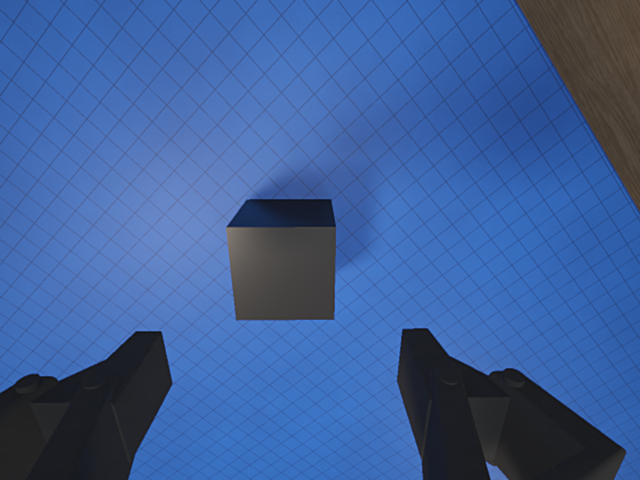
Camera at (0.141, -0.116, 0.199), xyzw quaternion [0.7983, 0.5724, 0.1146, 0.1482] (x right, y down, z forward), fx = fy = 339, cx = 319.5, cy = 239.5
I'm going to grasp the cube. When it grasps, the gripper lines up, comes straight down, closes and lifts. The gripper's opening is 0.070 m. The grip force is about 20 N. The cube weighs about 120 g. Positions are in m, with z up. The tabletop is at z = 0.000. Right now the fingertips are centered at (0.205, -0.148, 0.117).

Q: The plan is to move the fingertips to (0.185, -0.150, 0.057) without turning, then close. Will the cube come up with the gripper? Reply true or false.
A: false

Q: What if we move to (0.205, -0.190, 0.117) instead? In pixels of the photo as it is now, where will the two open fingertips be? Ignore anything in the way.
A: (47, 394) and (269, 391)
